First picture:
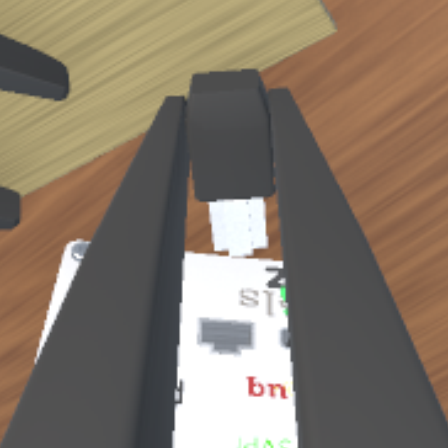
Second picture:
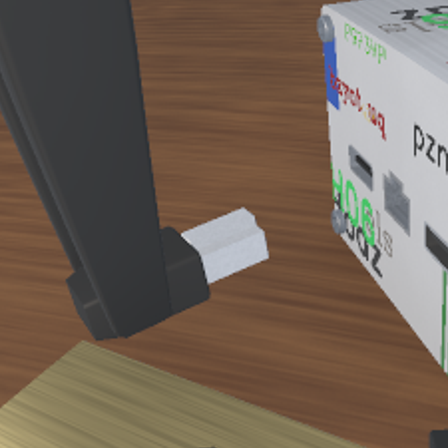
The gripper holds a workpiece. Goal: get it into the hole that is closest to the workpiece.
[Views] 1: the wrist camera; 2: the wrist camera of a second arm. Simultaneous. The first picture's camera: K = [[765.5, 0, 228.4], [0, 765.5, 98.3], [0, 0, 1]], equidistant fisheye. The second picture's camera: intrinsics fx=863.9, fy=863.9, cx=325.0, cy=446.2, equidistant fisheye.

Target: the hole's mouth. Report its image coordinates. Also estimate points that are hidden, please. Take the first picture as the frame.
(226, 333)
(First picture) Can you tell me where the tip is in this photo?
(240, 240)
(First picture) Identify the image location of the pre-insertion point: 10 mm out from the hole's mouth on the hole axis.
(230, 306)
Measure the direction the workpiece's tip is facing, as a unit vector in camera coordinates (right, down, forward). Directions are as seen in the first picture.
[0.09, 0.88, 0.46]
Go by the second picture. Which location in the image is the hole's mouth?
(396, 204)
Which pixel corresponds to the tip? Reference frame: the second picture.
(254, 233)
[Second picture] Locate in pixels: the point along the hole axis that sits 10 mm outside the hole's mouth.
(354, 213)
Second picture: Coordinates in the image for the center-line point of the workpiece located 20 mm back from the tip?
(168, 270)
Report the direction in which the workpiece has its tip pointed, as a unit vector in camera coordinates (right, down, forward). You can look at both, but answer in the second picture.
[0.85, -0.44, 0.29]
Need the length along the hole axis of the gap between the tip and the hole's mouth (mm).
32.7
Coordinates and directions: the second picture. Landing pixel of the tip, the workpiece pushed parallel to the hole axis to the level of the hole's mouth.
(397, 201)
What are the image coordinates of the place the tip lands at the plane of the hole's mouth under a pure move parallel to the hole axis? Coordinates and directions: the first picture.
(224, 335)
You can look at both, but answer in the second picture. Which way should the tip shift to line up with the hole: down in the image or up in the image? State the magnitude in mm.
0.6 mm down
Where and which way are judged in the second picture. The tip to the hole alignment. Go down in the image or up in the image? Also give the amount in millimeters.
0.6 mm down
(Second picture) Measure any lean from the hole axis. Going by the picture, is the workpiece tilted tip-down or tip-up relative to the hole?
tip-up
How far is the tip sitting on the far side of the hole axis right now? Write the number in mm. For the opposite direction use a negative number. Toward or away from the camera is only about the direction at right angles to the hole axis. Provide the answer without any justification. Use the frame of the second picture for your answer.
-0.7
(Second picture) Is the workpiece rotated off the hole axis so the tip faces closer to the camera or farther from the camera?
Farther
